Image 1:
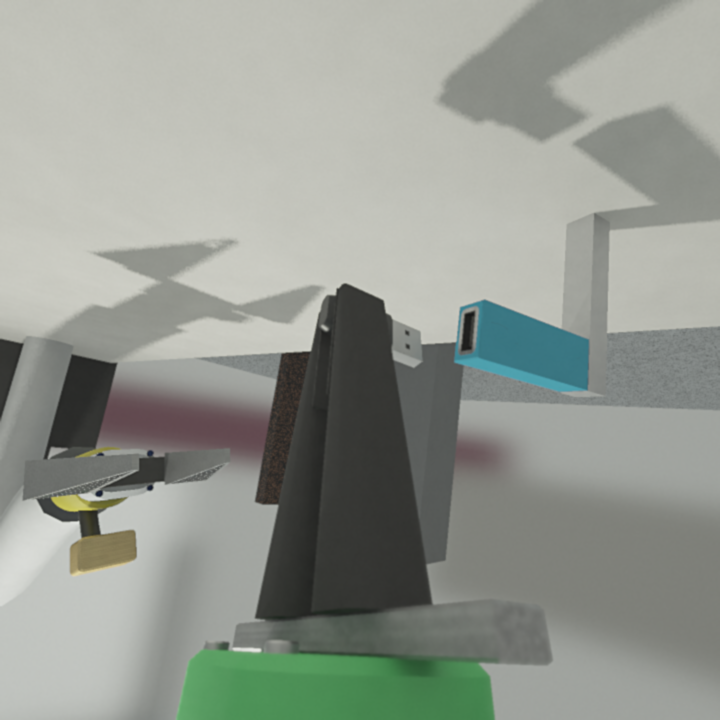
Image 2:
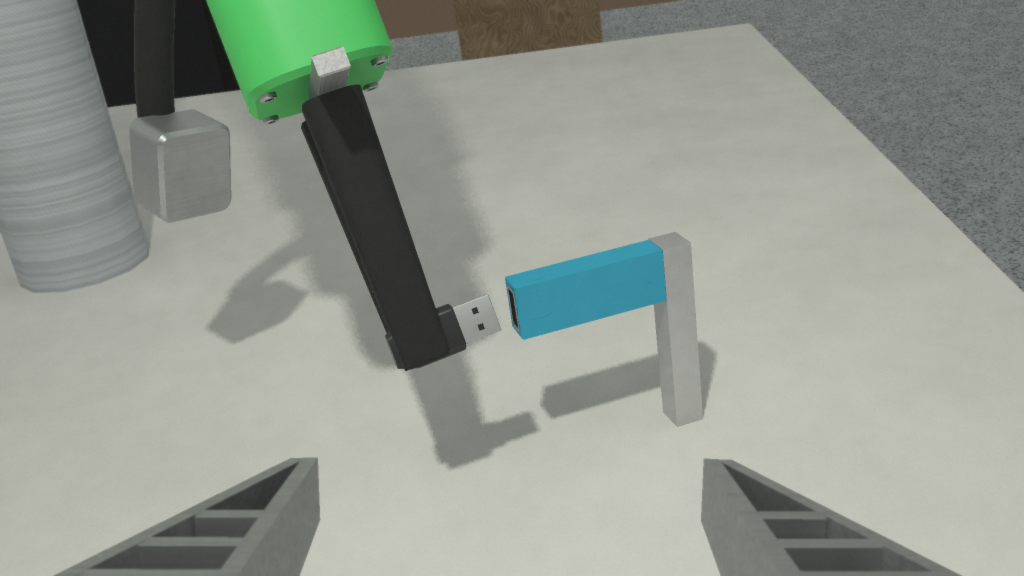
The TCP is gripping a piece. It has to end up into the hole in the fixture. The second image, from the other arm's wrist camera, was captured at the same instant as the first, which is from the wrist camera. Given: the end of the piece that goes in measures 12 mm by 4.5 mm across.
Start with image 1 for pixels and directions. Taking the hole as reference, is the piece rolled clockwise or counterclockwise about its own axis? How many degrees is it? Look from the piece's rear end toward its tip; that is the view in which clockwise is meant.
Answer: 23° counterclockwise

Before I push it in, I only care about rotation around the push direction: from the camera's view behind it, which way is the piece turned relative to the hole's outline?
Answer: Counterclockwise

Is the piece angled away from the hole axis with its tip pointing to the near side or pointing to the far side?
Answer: Near side

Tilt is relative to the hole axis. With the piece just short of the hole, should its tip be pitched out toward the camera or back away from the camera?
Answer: Back away from the camera

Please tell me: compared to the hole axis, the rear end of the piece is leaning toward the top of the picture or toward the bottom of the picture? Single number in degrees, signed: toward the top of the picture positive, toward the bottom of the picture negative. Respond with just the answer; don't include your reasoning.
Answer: 5

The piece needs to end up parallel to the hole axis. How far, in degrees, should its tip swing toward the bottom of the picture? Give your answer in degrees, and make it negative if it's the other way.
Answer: -5

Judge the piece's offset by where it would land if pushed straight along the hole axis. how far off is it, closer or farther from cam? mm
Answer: farther, 9.3 mm

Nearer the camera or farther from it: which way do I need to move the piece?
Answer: Nearer the camera.
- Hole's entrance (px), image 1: (468,331)
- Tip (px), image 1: (417,349)
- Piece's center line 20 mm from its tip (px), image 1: (364,327)
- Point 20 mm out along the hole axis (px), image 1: (416,313)
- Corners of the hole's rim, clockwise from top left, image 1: (464,313), (475,309), (472,349), (460,351)
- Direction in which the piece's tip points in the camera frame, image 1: [0.86, 0.32, 0.41]
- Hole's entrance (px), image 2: (513,308)
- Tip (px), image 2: (493,312)
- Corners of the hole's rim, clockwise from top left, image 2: (508,288), (513,293), (518,328), (513,322)
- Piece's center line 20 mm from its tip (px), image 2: (433,335)
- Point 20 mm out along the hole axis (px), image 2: (454,324)
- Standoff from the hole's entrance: 9.4 mm
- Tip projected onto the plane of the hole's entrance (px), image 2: (522,304)
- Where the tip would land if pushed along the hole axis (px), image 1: (440,355)

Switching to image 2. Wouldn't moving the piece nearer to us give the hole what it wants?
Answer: No
